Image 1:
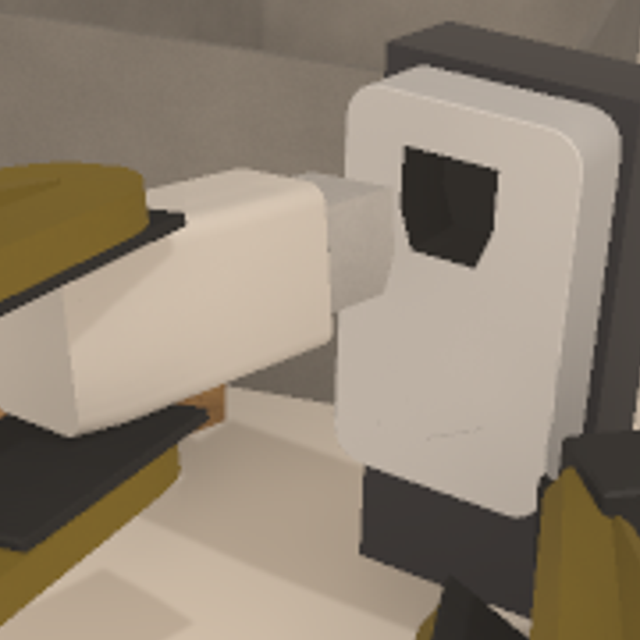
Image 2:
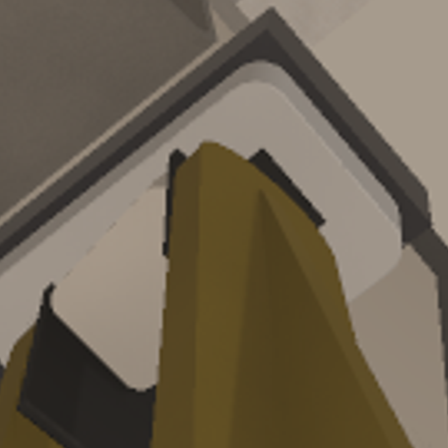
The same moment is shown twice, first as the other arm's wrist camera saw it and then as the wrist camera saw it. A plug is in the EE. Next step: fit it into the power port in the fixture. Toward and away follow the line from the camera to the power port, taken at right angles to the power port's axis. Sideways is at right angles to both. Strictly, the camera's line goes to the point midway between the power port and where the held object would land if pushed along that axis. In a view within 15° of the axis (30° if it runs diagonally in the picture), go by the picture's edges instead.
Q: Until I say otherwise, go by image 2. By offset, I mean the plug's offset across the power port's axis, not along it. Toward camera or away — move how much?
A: 3 mm away from the camera.
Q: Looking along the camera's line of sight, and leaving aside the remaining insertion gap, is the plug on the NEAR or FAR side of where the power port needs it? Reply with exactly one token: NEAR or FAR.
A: NEAR
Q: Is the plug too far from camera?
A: No
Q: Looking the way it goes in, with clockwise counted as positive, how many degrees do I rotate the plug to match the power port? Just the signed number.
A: +8.1
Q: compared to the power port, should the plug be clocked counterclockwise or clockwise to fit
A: clockwise
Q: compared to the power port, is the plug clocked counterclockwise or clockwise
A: counterclockwise
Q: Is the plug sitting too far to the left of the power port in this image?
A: Yes
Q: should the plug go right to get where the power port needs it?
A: yes
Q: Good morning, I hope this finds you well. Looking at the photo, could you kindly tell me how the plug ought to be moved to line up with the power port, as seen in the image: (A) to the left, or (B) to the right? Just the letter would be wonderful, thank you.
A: B
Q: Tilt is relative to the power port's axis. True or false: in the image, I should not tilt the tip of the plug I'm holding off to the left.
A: False
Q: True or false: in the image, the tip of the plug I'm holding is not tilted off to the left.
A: True
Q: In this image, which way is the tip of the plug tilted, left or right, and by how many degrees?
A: Right, 7.3 degrees
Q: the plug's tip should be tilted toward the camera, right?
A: yes
